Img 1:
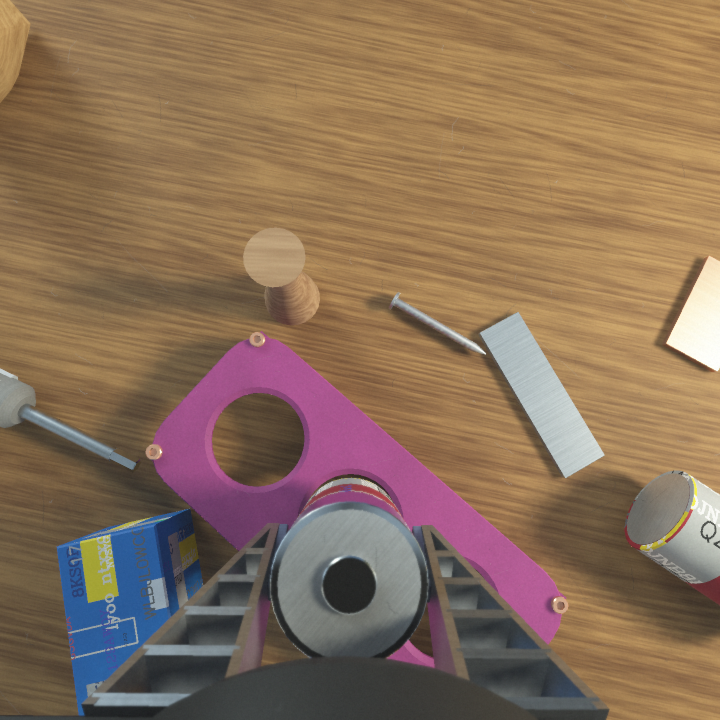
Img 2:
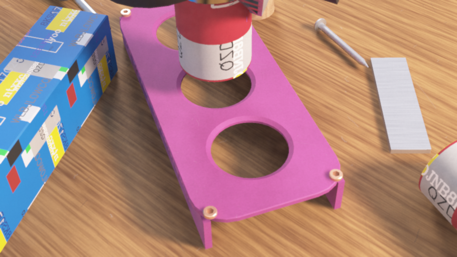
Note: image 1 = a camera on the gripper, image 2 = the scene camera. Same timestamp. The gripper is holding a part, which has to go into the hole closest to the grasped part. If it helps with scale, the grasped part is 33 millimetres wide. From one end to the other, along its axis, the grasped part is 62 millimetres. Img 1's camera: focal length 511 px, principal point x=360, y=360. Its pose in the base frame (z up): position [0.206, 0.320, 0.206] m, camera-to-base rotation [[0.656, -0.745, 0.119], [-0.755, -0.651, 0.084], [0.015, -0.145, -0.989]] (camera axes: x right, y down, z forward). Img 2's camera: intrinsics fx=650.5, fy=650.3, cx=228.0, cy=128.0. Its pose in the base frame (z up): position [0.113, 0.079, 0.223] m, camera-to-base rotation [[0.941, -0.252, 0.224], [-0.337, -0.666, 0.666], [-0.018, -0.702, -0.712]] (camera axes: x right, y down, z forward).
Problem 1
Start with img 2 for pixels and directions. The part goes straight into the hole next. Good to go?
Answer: Yes. It's lined up and straight, so push it straight in.
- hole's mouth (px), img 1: x=350, y=523
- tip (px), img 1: x=350, y=529
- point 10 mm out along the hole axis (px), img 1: x=350, y=528
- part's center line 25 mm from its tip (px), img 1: x=350, y=546
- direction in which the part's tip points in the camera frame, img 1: [-0.02, 0.15, 0.99]
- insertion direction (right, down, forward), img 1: [-0.02, 0.14, 0.99]
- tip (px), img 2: x=215, y=58
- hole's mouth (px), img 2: x=216, y=81
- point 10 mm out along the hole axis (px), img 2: x=215, y=65
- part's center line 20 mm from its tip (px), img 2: x=213, y=23
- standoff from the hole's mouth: 13.9 mm
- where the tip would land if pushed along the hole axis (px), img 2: x=216, y=81
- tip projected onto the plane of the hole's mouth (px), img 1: x=350, y=522
